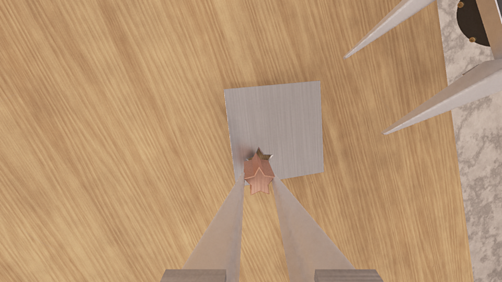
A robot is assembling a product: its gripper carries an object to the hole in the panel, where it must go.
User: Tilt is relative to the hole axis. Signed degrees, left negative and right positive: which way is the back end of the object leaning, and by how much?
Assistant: -9°
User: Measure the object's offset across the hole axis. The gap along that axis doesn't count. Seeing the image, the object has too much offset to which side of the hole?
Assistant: The left
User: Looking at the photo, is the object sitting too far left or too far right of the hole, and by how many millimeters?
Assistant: Too far left, 5.7 mm
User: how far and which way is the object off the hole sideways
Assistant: 5.7 mm left
